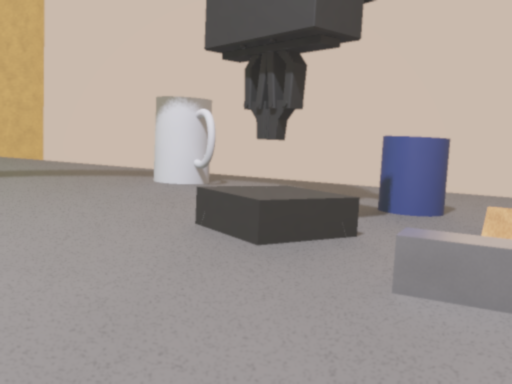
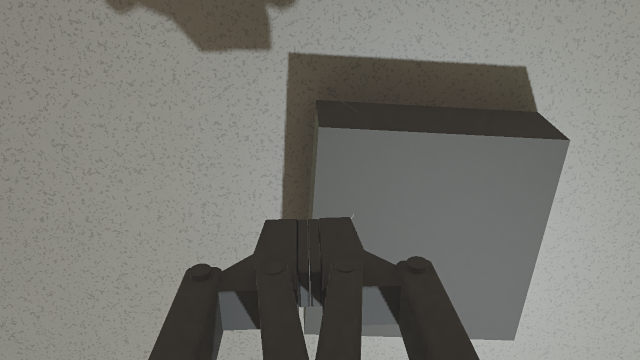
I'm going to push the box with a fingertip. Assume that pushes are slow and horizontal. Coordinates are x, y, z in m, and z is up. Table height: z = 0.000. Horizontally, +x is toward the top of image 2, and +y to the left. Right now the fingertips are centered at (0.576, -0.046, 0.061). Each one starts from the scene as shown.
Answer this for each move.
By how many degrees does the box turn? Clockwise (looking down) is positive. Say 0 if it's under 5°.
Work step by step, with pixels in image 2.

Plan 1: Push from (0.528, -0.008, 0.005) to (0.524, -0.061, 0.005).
Center of mass: (419, 224)
Path: (206, 268) to (345, 273)
Looking along the push, its line passes 0.028 m right of the center of mass.
Pushing on the right turns it counterclockwise.
Answer: -24

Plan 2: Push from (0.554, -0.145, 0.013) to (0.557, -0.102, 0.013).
Center of mass: (419, 224)
Path: (585, 212) to (465, 207)
Looking along the push, its line passes 0.008 m right of the center of mass.
Pushing on the right turns it counterclockwise.
Answer: -10

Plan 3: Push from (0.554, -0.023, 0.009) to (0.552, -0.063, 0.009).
Center of mass: (419, 224)
Path: (239, 211) to (352, 216)
The line of the push goes through the center of mass.
That leaves almost no lever to turn it.
Answer: 0
